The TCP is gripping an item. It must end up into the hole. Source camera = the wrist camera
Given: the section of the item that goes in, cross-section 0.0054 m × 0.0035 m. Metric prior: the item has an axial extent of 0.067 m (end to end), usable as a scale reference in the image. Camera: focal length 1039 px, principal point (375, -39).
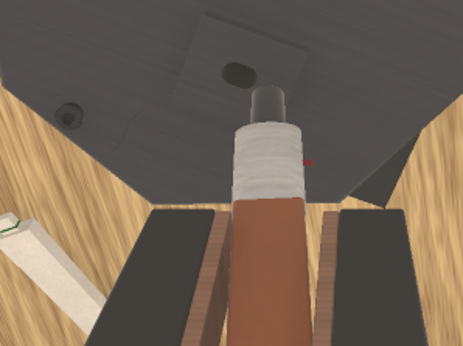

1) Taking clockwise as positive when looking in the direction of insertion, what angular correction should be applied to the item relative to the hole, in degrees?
21°

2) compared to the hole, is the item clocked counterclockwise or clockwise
counterclockwise

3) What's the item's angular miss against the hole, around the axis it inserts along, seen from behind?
21 degrees counterclockwise

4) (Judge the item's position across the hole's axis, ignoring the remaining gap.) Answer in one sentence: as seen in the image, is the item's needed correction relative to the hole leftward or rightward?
Its needed correction is leftward.

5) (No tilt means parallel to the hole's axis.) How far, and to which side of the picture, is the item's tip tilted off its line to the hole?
6° to the left
